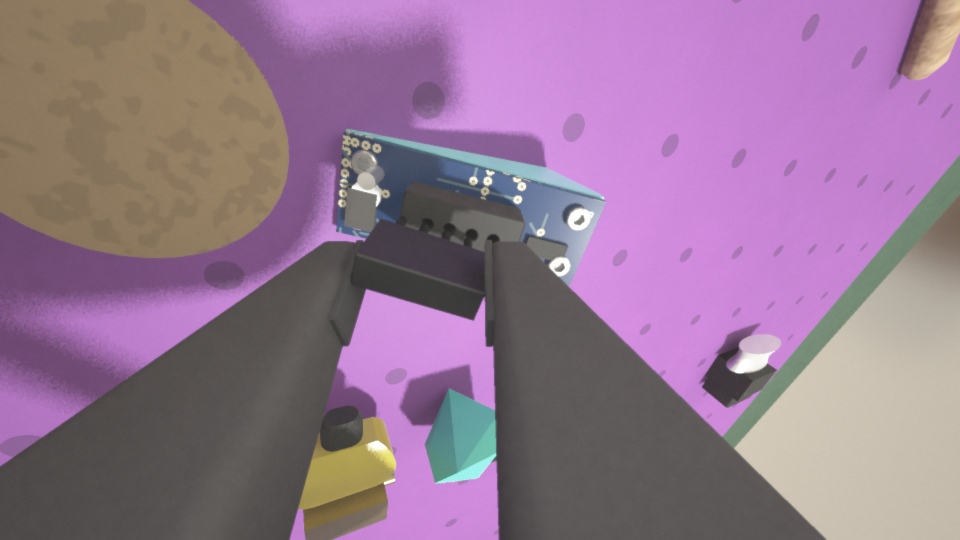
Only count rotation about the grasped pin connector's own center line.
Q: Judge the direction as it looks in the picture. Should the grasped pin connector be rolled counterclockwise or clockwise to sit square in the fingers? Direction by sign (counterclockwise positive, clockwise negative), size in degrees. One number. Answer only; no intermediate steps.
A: 19.5
